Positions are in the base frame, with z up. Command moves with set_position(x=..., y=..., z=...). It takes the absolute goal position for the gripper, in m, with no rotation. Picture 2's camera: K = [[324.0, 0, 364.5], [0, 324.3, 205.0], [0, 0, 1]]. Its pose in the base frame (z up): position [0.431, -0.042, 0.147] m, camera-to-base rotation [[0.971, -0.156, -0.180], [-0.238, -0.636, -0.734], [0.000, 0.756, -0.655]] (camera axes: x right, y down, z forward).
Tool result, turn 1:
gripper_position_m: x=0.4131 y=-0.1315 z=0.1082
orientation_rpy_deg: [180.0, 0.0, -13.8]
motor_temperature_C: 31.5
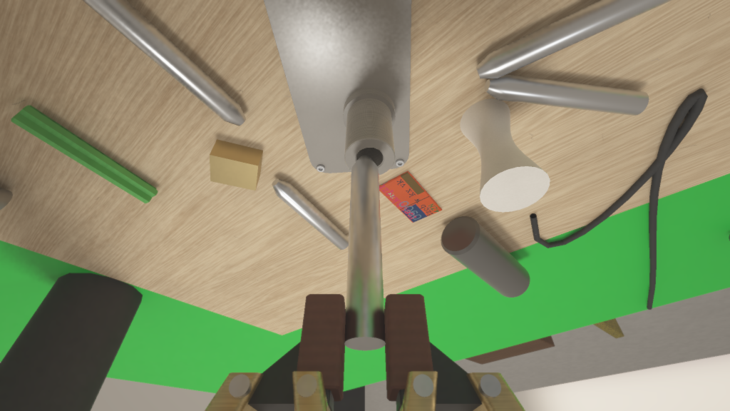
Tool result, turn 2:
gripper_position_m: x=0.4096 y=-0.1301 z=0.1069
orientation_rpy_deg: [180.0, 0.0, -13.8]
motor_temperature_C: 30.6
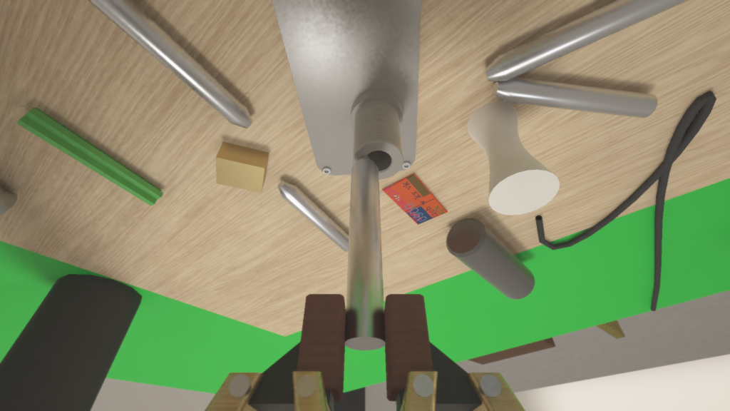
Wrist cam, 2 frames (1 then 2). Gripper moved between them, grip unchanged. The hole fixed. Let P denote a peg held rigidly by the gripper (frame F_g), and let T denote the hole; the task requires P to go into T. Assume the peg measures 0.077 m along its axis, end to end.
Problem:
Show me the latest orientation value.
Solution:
[180.0, 0.0, -13.8]

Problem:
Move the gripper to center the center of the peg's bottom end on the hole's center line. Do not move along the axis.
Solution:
set_position(x=0.4149, y=-0.1328, z=0.1069)

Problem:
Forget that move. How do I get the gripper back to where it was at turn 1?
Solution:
set_position(x=0.4131, y=-0.1315, z=0.1082)
